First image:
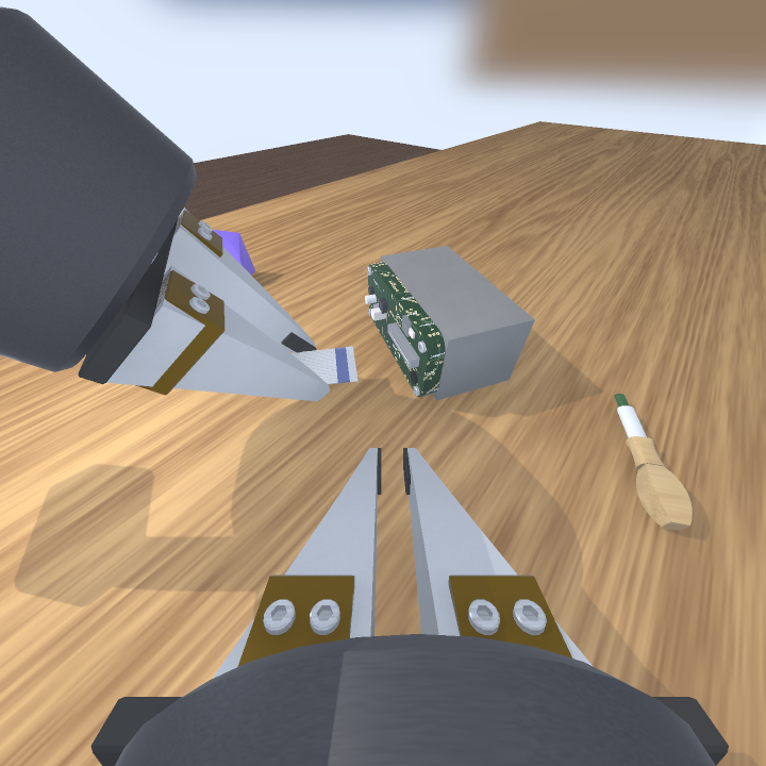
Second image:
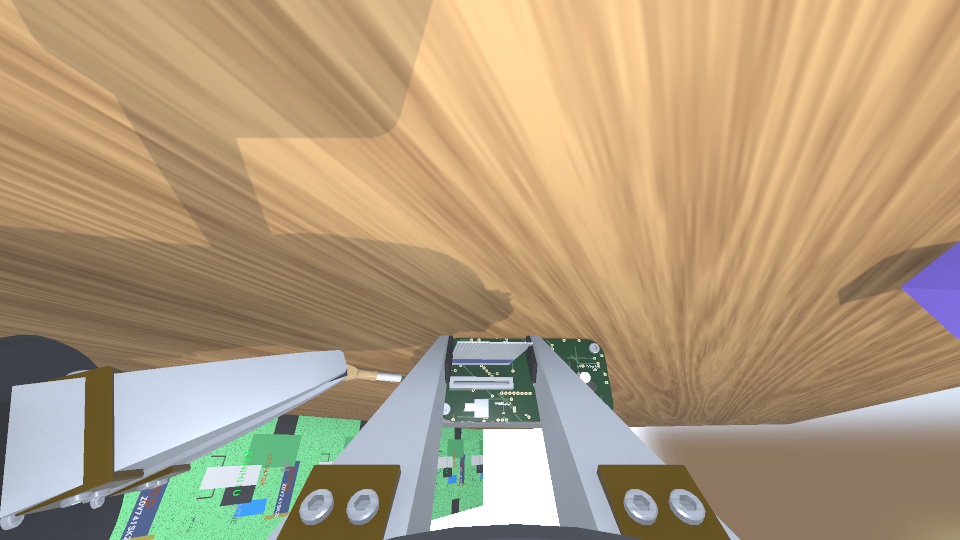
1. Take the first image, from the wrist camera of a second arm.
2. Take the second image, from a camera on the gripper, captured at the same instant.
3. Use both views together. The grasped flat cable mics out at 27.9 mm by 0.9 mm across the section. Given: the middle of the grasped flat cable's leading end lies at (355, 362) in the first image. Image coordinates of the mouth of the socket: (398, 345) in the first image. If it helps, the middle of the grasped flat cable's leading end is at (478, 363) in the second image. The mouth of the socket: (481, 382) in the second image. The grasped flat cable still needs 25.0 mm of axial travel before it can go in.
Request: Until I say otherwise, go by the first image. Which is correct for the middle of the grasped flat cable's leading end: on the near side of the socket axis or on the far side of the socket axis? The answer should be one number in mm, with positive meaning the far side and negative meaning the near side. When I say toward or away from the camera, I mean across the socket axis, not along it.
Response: 2

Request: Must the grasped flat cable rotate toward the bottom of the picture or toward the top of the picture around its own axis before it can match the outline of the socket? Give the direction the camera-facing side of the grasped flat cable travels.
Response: down

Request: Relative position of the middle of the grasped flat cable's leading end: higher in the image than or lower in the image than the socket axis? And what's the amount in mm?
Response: lower, 4 mm

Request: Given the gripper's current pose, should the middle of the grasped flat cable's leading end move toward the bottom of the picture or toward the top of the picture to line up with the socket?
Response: up

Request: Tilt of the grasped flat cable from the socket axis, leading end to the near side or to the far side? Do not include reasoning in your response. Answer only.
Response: near side

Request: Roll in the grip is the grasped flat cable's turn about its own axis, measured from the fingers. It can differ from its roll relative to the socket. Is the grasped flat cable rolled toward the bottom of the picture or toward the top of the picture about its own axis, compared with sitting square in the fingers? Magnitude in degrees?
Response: up, 2.4°

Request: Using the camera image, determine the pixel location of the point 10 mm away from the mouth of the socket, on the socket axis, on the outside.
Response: (381, 349)

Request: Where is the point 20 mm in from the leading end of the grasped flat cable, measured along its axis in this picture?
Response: (317, 366)

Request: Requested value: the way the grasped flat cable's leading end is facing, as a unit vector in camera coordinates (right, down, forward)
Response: [0.99, -0.12, 0.11]

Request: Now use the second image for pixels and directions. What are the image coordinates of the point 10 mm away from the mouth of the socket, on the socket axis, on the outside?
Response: (481, 378)

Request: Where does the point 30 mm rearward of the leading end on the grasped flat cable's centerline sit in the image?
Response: (493, 345)

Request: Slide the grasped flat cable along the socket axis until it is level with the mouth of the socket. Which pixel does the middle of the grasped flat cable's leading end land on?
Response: (478, 374)

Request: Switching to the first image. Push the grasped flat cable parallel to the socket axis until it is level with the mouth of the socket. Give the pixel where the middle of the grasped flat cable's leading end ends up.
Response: (398, 352)

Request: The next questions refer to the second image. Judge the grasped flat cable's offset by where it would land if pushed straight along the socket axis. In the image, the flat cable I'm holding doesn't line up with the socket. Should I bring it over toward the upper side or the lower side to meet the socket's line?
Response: lower
